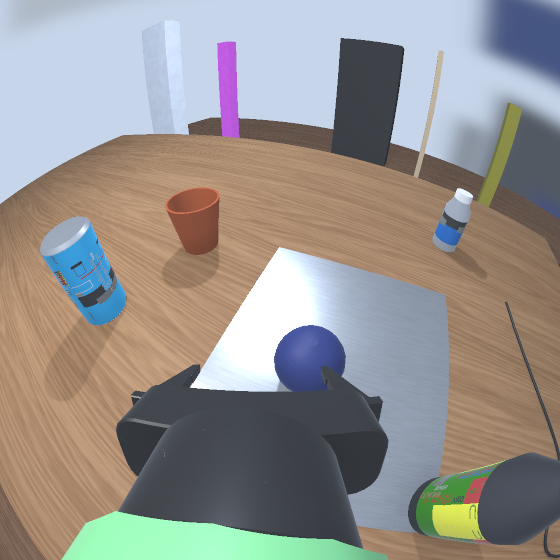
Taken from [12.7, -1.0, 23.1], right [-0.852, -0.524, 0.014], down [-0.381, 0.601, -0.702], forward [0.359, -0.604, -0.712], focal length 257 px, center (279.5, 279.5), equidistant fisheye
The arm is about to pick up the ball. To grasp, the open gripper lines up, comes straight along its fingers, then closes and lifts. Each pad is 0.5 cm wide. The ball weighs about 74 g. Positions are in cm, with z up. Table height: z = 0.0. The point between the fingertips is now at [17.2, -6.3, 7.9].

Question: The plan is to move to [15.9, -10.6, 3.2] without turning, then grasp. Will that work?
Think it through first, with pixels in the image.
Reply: Open fingertips: [258, 361] and [348, 360]
Their height above the table: 3.2 cm
Way in: clear.
The fingers overlap it by 2.8 cm from their tips.
Width at the pads: 6.0 cm
Once gripped, the pads press on it head-on.
Weight: about 74 g
Center of mass: [309, 360]
The pads can hold that.
Answer: Yes.

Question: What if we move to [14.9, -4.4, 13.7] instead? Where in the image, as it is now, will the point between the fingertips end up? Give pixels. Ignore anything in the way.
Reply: [275, 376]

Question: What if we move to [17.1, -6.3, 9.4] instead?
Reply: [260, 360]

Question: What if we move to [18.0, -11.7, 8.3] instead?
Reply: [292, 305]

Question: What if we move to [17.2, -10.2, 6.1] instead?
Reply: [289, 340]
